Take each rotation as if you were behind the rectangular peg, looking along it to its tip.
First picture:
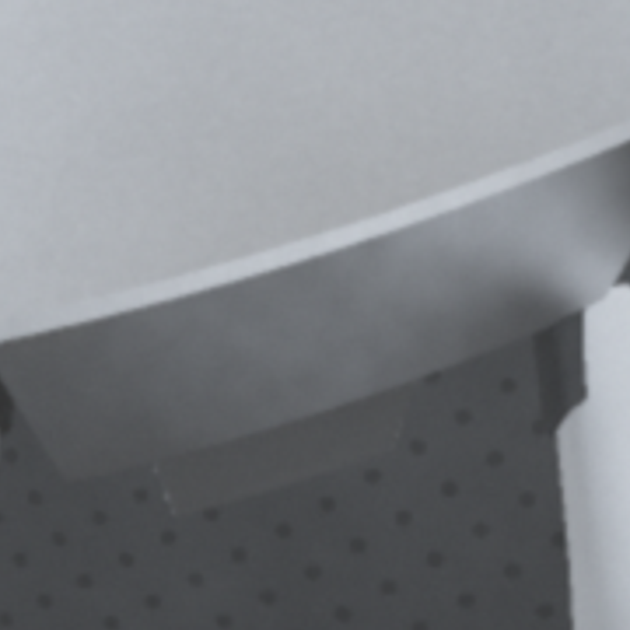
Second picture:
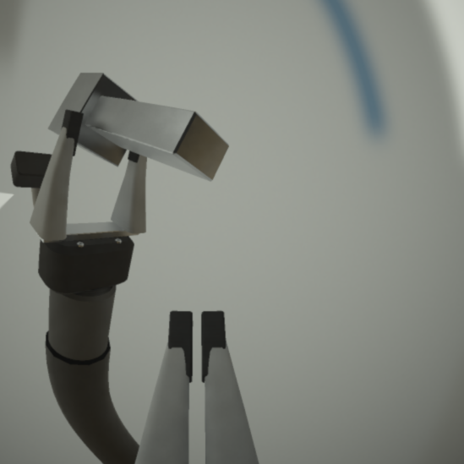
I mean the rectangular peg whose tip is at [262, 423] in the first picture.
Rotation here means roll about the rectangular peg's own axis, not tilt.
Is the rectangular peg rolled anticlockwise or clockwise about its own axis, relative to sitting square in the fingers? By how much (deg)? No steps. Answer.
19.4 degrees anticlockwise
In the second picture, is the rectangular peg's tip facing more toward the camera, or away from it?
toward
